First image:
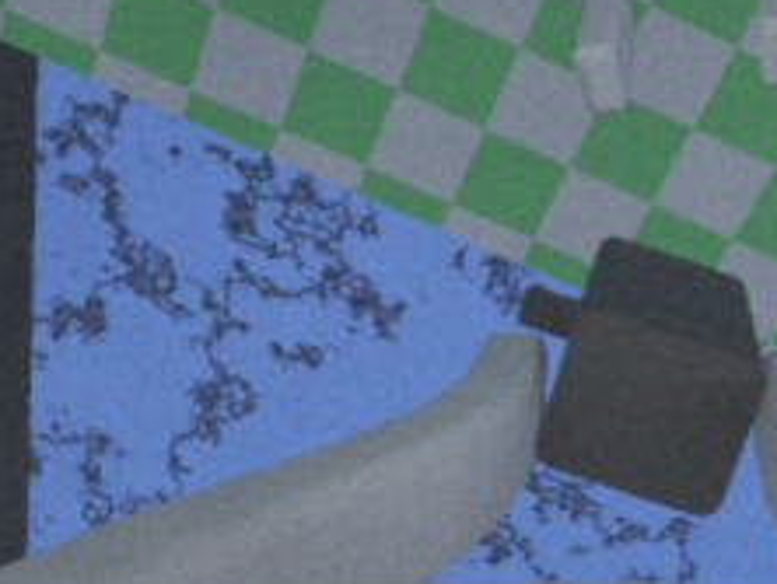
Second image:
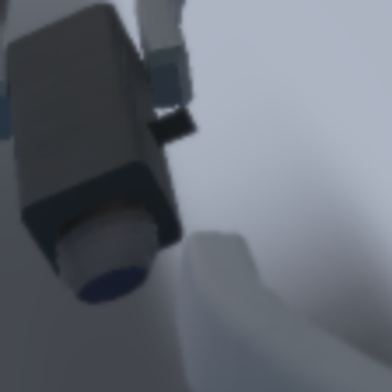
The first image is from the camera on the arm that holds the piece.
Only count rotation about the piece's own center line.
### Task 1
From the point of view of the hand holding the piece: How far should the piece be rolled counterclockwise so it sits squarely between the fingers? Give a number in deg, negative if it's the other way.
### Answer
15.2
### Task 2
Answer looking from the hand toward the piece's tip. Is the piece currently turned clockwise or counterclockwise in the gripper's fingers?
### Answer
clockwise
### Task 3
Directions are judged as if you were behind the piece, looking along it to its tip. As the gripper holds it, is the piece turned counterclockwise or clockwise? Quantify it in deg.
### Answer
15.2° clockwise
